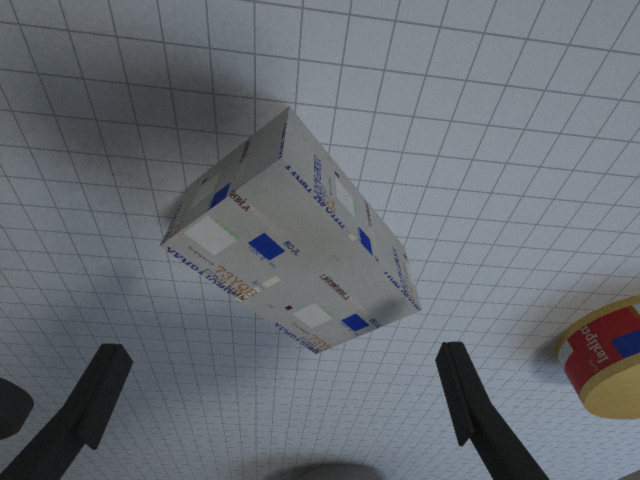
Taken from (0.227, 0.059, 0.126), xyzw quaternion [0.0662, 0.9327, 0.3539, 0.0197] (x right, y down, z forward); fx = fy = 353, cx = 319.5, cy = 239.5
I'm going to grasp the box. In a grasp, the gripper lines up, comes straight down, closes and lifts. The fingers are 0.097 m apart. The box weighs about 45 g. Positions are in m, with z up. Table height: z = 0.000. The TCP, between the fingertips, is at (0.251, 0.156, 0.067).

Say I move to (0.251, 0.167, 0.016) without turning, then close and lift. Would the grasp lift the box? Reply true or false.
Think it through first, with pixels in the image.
Open fingertips: (186, 262) and (407, 261)
Their height above the table: 0.016 m
Way in: a finger hits the box at (415, 307).
Answer: false
